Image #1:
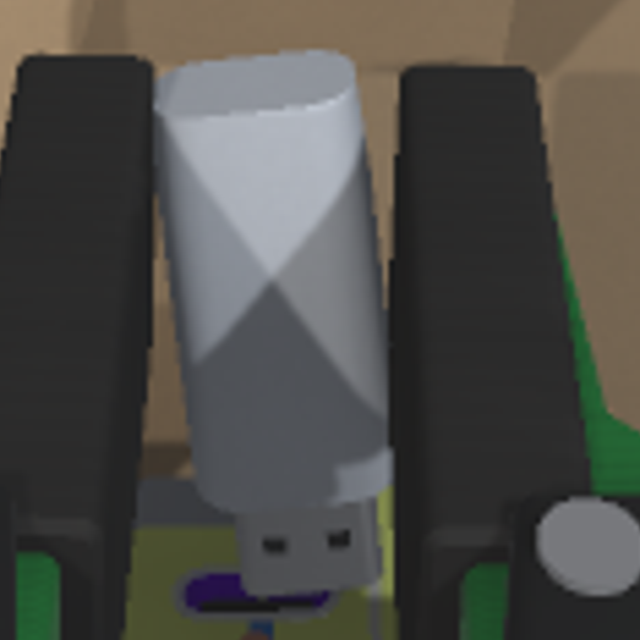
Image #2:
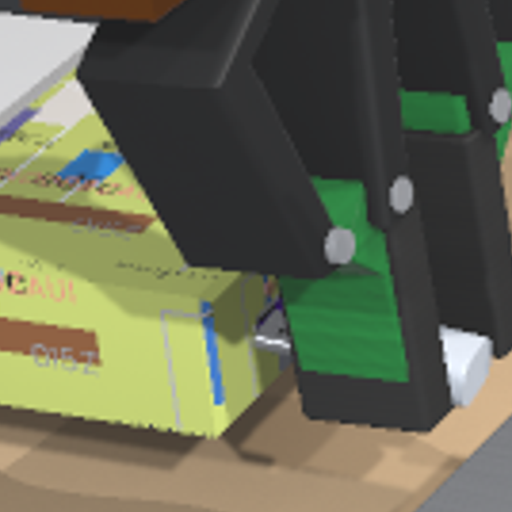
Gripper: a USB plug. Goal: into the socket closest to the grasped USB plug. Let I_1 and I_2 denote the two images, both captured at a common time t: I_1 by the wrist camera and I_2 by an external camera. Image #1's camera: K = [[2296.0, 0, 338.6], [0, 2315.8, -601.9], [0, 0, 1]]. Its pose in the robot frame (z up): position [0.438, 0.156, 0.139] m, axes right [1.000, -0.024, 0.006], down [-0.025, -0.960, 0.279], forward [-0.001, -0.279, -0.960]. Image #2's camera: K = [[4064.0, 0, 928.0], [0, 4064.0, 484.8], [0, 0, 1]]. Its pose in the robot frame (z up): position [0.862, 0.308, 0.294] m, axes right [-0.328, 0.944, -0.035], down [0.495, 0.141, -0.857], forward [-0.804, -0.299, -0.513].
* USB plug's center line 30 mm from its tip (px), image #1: [253, 94]
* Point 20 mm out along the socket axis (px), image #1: [247, 297]
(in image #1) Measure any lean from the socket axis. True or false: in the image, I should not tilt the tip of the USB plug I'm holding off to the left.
False
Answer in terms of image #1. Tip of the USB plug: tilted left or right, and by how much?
Right by 5.1°
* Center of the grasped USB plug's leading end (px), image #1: [313, 580]
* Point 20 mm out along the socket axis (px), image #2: [403, 334]
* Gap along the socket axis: 0.6 mm
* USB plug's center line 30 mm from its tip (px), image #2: [472, 371]
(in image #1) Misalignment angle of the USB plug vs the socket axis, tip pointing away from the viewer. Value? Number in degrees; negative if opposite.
-7.2
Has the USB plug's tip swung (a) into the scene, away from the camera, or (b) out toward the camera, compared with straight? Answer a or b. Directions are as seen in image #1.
b
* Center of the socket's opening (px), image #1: [256, 592]
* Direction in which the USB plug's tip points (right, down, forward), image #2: [-0.97, -0.20, 0.16]
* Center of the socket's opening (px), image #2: [271, 315]
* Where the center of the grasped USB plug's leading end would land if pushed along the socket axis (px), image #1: [314, 589]
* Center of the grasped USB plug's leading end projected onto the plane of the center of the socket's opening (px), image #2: [260, 328]
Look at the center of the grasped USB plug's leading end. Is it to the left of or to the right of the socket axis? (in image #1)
Right
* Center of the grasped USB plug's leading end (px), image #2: [264, 328]
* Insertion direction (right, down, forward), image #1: [0.02, 0.96, 0.28]
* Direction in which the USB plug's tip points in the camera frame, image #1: [0.11, 0.98, 0.16]
